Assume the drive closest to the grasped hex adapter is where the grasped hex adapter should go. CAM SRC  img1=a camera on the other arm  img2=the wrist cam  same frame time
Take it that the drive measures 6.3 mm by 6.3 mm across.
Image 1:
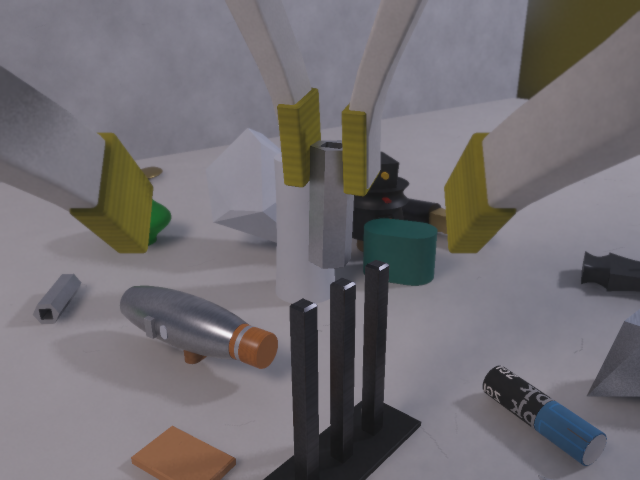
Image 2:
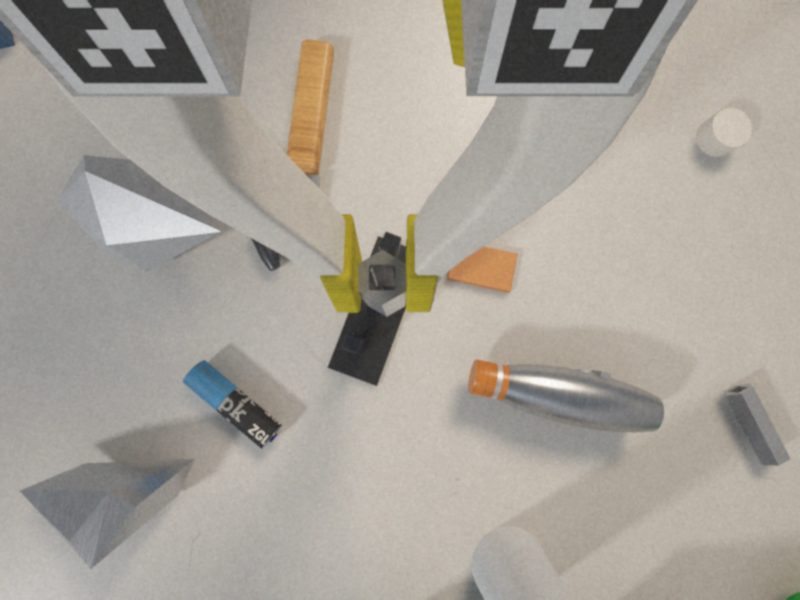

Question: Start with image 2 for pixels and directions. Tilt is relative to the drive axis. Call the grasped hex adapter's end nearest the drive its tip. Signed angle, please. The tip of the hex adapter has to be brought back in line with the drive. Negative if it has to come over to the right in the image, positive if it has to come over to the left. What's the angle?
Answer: 2.2°

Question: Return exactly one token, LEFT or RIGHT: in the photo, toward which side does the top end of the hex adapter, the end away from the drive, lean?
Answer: LEFT

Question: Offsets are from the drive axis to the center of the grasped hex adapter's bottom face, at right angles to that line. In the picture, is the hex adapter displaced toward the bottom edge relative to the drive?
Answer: Yes

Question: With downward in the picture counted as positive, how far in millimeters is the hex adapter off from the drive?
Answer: +2.0 mm

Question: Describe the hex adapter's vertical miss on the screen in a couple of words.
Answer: Too far down

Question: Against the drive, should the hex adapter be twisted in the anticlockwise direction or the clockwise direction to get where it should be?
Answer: clockwise

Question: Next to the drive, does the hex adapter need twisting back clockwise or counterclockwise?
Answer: clockwise

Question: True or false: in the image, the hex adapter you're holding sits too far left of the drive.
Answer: False

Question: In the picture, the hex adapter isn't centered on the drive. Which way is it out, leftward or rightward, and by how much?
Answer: Rightward, 5.3 mm

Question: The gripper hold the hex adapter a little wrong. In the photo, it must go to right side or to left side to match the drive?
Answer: Left side
